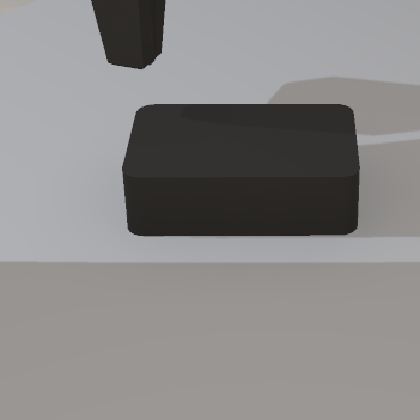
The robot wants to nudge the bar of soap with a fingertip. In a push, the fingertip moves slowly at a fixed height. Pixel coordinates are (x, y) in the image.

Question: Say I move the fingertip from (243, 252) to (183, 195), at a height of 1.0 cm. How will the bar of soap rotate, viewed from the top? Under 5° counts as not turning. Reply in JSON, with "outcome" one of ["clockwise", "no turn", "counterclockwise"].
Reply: {"outcome": "clockwise"}
